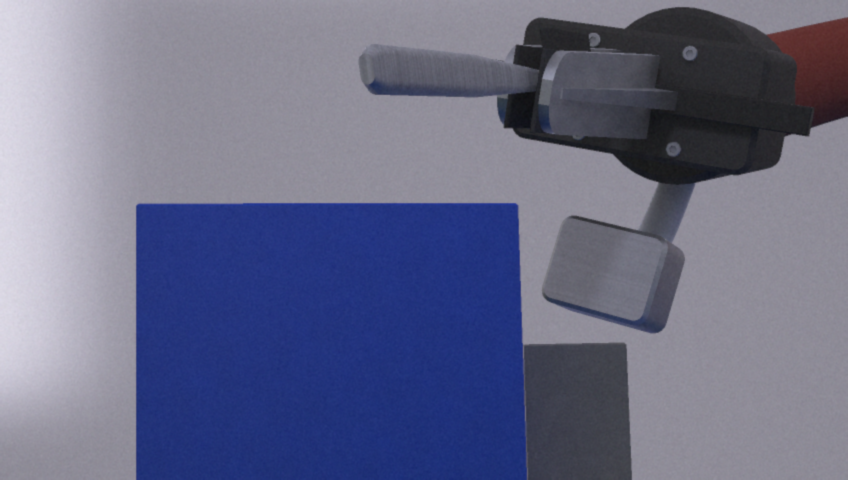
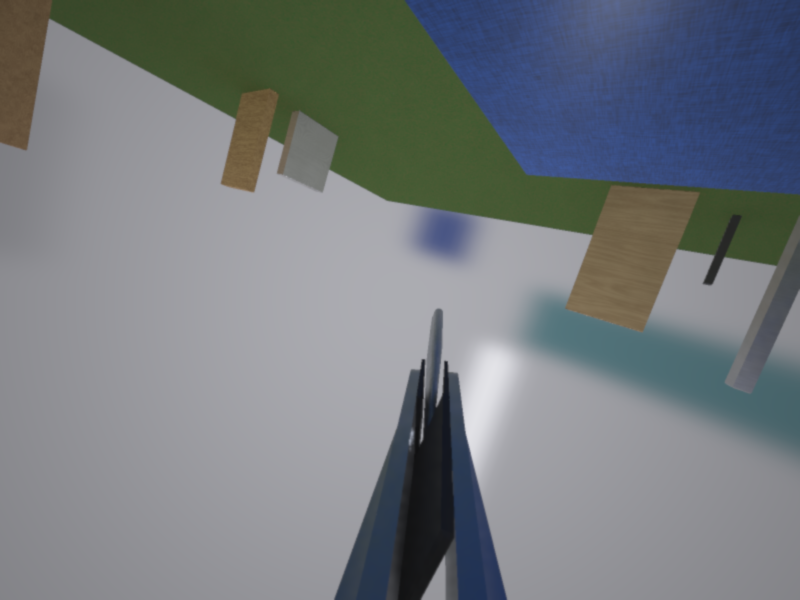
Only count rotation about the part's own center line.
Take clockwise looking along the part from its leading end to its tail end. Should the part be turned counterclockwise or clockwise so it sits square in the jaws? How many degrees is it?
clockwise, 18°
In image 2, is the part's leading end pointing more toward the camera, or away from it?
away
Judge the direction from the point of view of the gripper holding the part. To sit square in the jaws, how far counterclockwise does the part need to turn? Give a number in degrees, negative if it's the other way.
18
